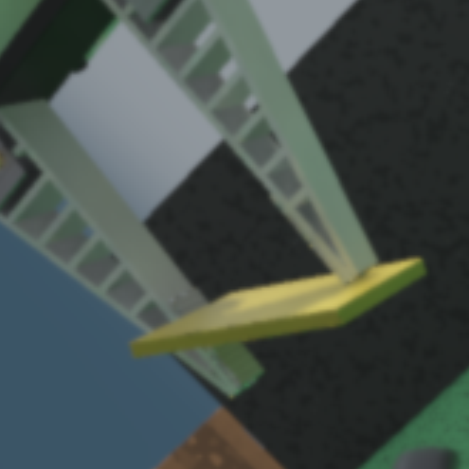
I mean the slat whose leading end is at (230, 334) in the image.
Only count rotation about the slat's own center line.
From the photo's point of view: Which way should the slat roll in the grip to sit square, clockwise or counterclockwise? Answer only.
Counterclockwise
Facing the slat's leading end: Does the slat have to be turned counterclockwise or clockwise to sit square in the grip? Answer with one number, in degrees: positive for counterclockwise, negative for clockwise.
28.8
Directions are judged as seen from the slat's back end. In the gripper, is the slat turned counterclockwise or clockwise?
Counterclockwise
